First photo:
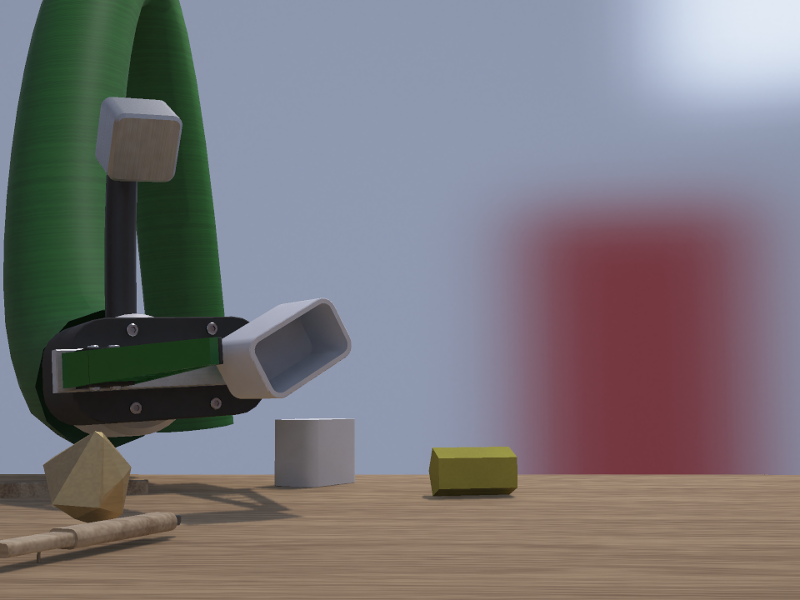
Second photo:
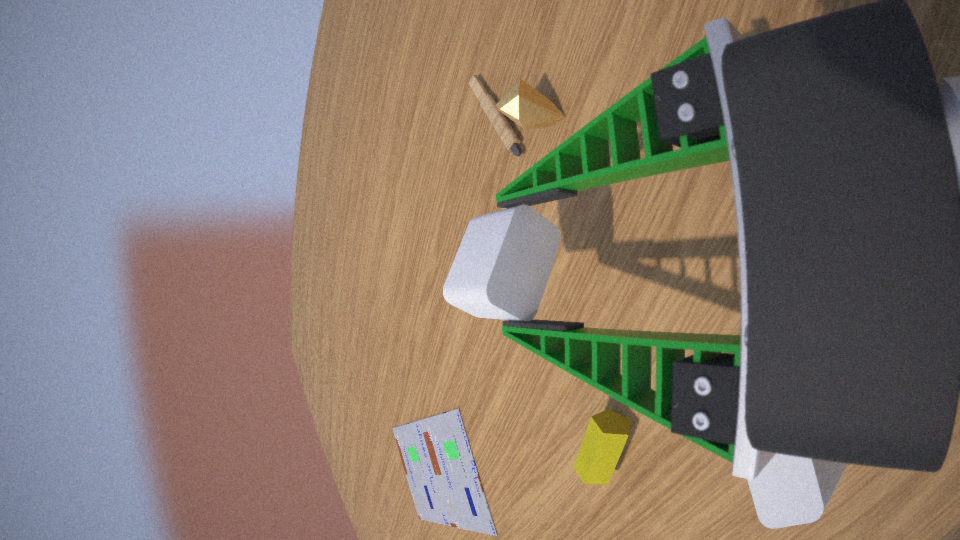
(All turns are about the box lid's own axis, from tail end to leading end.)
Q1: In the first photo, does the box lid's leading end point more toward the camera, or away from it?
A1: toward

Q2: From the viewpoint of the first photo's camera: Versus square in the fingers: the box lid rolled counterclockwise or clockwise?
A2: counterclockwise

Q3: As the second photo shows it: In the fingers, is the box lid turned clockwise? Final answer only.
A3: yes

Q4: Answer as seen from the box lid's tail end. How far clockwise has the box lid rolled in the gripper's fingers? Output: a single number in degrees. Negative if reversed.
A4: 28
